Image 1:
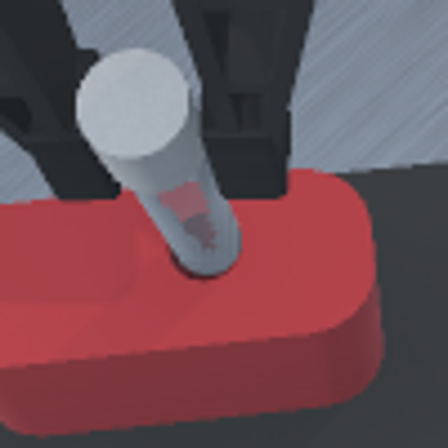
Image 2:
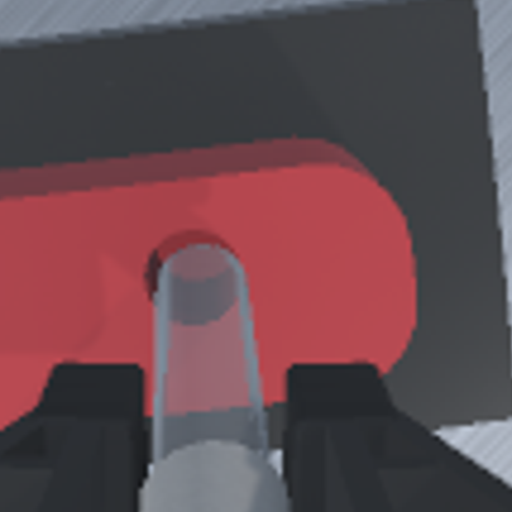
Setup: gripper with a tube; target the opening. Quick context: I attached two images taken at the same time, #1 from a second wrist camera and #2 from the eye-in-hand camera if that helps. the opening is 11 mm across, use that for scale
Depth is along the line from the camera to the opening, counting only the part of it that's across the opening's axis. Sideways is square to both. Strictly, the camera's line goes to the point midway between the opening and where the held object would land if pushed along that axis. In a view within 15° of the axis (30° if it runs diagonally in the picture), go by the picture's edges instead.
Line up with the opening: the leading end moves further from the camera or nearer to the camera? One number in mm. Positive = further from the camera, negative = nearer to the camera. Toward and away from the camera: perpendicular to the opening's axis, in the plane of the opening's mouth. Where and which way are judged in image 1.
+0.6
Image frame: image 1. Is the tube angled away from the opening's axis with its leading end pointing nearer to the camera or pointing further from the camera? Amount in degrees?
Further, 10°
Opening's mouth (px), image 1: [205, 246]
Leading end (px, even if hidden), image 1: [209, 242]
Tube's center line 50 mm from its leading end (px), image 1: [155, 145]
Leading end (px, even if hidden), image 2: [201, 283]
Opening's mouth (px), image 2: [193, 277]
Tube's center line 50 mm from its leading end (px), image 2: [213, 501]
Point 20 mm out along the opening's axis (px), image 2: [190, 312]
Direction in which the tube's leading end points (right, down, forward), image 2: [-0.03, -0.16, 0.99]
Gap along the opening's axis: 2.1 mm
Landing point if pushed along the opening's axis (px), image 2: [202, 280]
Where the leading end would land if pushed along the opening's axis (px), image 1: [211, 248]
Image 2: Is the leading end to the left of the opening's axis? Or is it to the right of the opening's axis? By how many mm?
Right, 1.0 mm
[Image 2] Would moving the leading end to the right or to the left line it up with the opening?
Left
